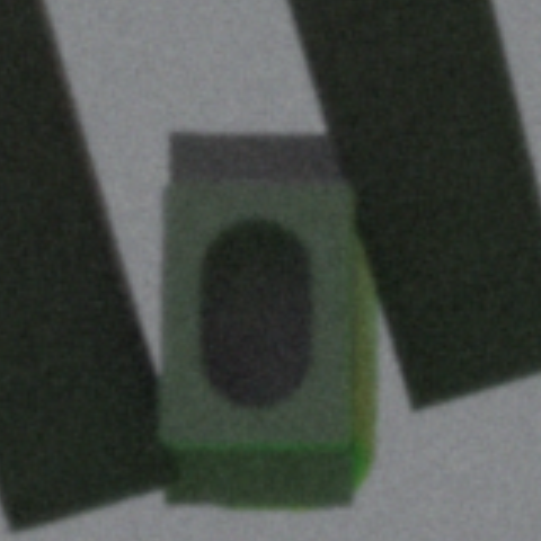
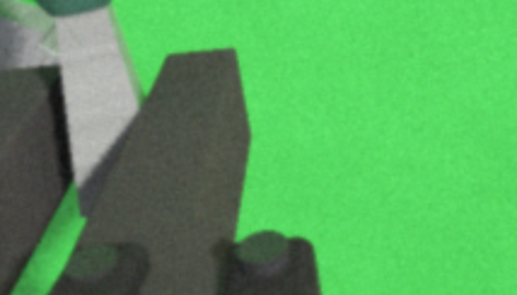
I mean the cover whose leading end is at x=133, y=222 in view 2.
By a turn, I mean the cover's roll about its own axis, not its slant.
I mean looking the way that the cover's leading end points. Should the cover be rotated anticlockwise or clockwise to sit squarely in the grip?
clockwise

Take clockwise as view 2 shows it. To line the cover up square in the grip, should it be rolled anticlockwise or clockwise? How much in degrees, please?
clockwise, 18°

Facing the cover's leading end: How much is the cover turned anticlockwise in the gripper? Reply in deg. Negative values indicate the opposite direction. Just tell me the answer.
-18

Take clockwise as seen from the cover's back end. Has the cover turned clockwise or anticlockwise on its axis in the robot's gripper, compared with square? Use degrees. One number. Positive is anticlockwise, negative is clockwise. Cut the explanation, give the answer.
18

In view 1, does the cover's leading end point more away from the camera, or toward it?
toward
